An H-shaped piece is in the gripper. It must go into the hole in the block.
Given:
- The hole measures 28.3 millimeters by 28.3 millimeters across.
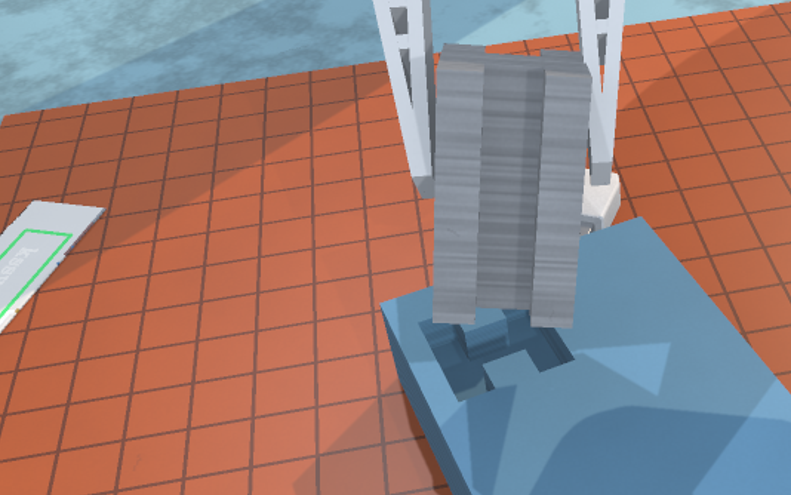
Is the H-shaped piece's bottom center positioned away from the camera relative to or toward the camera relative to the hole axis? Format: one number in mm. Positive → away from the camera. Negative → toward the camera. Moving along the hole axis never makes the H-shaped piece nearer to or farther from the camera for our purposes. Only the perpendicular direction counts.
-9
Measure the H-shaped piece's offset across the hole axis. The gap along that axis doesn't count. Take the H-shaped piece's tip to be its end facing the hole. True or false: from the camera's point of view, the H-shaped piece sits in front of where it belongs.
True
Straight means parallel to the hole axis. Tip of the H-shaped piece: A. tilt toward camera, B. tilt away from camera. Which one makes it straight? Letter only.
B
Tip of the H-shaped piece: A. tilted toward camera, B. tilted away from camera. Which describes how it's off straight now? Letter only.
A
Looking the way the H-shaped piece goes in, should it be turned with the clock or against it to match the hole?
Against it
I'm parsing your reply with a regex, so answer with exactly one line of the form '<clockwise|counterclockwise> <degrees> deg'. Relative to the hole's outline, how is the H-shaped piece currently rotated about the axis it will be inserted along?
clockwise 21 deg
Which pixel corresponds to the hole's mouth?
[494, 340]
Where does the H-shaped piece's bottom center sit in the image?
[502, 298]
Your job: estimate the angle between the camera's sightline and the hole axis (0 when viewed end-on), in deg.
45
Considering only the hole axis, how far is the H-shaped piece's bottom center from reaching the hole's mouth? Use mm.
21 mm
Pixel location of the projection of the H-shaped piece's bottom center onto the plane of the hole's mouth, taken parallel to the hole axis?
[511, 366]
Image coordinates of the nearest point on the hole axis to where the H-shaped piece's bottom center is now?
[484, 272]
